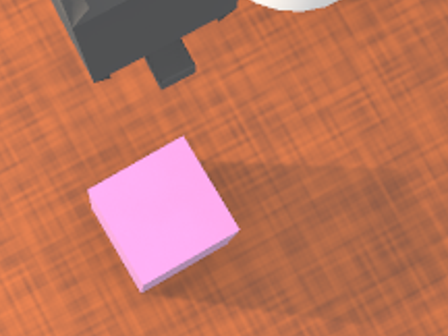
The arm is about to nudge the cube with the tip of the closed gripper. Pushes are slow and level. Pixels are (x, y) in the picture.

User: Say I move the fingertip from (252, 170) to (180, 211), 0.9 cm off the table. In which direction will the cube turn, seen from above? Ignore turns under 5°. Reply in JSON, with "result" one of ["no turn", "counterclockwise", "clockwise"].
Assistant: {"result": "no turn"}

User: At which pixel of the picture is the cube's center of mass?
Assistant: (161, 218)
